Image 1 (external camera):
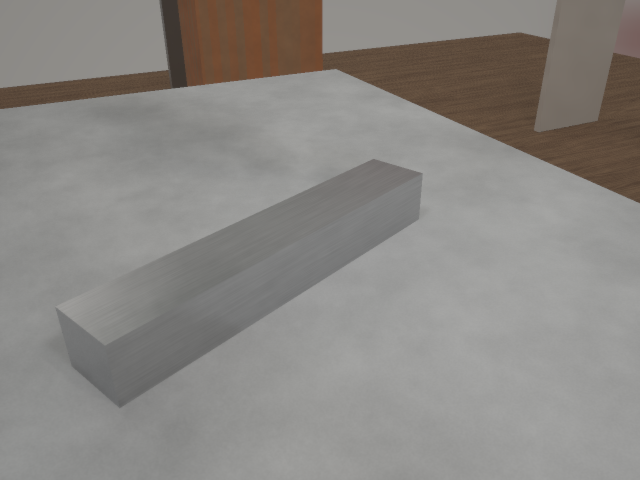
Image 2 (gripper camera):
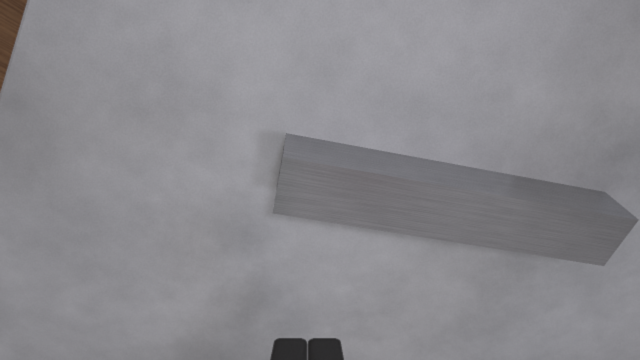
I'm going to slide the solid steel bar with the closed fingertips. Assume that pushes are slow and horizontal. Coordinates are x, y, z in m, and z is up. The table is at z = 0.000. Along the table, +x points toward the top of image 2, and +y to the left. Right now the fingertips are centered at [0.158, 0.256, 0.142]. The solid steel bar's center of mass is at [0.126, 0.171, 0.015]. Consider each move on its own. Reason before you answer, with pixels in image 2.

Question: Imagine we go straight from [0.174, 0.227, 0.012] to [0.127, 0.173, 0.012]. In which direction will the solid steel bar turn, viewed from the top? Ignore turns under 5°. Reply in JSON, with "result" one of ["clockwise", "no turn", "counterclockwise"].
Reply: Center of mass: [450, 201]
Path: [361, 128] to [446, 197]
The line of the push goes through the center of mass.
The fingertip meets that side 62° from head-on, so it slides along it, and the force ends up right of the center of mass.
That turns it counterclockwise.
Answer: {"result": "counterclockwise"}

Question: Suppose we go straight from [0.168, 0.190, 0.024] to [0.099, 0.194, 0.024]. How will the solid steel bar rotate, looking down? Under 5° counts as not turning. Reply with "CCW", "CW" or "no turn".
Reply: Center of mass: [450, 201]
Path: [432, 145] to [409, 246]
Looking along the push, its line passes 0.022 m right of the center of mass.
Pushing on the right turns it counterclockwise.
Answer: CCW

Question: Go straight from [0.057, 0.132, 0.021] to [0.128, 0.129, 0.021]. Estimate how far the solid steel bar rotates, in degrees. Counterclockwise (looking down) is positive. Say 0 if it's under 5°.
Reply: Center of mass: [450, 201]
Path: [492, 289] to [522, 203]
Looking along the push, its line passes 0.041 m right of the center of mass.
Pushing on the right turns it counterclockwise.
Answer: 18

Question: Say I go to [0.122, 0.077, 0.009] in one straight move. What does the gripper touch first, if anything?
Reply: Path of the gripper's tip: [307, 357] to [593, 201]
Height above the table: 0.142 m to 0.009 m
After 0.190 m, a finger hits the solid steel bar at [573, 208].
Answer: The solid steel bar

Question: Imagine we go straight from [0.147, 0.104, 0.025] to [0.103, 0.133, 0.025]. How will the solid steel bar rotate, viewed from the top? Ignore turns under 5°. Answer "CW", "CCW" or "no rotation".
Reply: Center of mass: [450, 201]
Path: [580, 180] to [509, 241]
Looking along the push, its line passes 0.044 m left of the center of mass.
Pushing on the left turns it clockwise.
Answer: CW

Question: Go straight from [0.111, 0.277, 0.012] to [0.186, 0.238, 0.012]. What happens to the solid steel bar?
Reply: Center of mass: [450, 201]
Path: [276, 220] to [341, 107]
Looking along the push, its line passes 0.087 m left of the center of mass.
Pushing on the left turns it clockwise.
Answer: It slides, and turns clockwise by about 30° (seen from above).

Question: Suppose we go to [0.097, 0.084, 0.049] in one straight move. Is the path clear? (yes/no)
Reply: Path of the gripper's tip: [307, 357] to [608, 275]
Height above the table: 0.142 m to 0.049 m
Nothing is in the way.
Answer: yes

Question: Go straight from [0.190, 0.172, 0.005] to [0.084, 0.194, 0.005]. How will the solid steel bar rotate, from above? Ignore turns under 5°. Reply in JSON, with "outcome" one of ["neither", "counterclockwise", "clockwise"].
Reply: Center of mass: [450, 201]
Path: [461, 94] to [401, 245]
Looking along the push, its line passes 0.014 m right of the center of mass.
Pushing on the right turns it counterclockwise.
Answer: {"outcome": "counterclockwise"}
